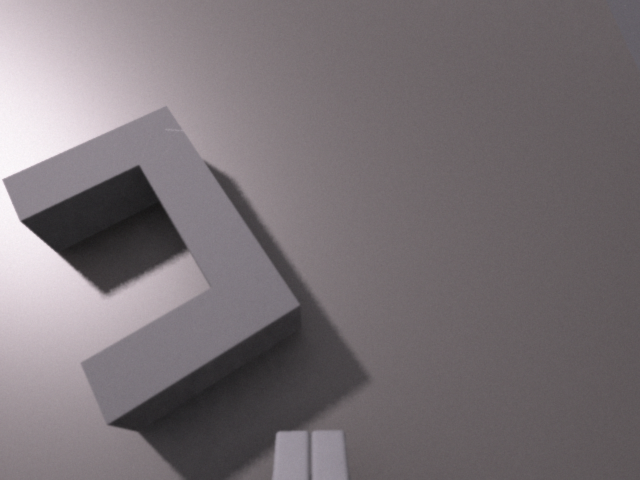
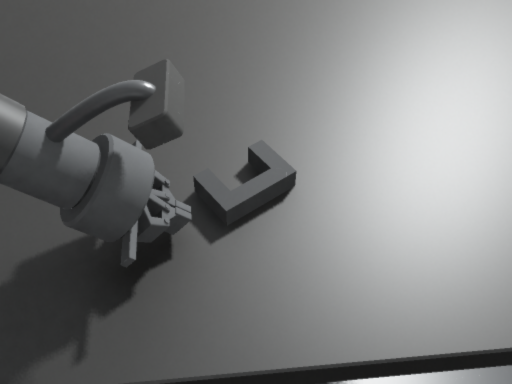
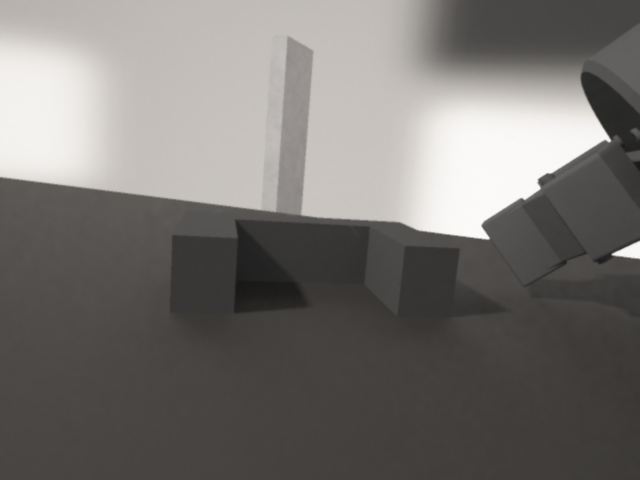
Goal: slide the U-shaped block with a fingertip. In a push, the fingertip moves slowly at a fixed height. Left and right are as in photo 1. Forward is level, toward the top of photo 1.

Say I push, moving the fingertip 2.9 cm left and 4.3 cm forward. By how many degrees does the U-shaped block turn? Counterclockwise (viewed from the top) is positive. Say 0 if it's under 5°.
0

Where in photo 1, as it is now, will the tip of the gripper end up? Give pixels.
[205, 295]

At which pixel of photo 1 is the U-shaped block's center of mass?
[170, 245]

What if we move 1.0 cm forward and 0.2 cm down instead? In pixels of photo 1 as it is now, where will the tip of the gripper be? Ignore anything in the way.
[311, 425]
